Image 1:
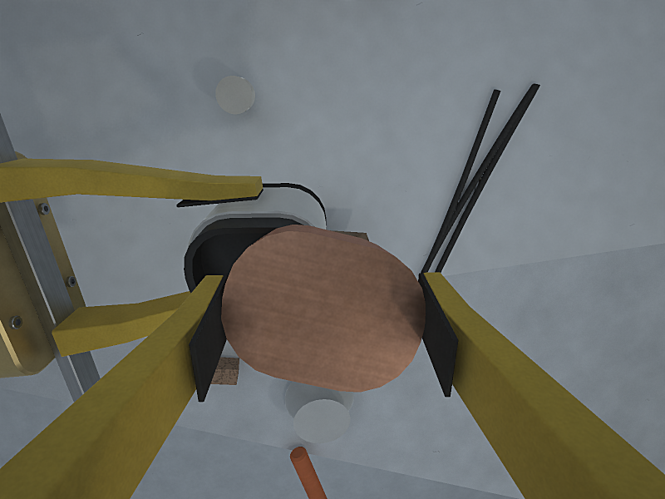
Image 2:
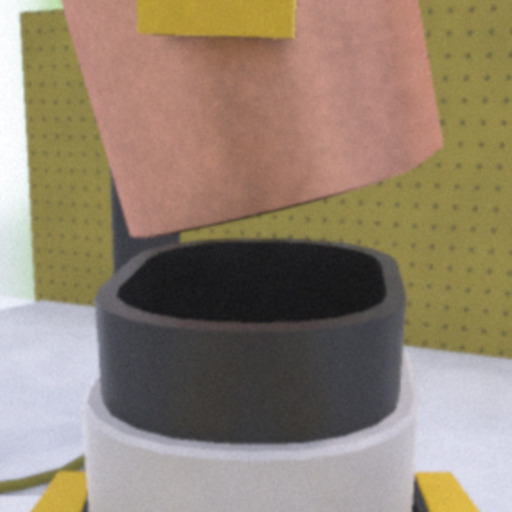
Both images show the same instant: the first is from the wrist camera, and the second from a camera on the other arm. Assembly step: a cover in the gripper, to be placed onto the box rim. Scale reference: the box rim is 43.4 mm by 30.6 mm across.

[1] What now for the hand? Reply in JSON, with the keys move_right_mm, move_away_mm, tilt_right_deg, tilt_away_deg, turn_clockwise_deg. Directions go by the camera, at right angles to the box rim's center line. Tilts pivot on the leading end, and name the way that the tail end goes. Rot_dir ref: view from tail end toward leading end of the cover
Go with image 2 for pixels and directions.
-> {"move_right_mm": -4.1, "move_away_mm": -21.7, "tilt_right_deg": 14, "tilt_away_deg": -3, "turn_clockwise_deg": -14}
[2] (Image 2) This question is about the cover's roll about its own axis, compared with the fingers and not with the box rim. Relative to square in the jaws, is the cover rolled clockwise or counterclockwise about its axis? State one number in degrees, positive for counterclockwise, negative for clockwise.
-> -14
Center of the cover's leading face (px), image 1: (321, 288)
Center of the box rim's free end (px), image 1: (253, 273)
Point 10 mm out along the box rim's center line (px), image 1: (247, 287)
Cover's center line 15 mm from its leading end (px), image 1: (323, 300)
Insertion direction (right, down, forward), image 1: [-0.03, -0.36, 0.93]
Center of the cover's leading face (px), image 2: (293, 187)
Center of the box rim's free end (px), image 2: (257, 274)
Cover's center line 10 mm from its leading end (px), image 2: (275, 106)
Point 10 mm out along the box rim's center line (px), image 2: (258, 178)
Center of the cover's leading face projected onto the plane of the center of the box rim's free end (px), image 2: (293, 237)
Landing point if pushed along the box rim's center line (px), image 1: (321, 279)
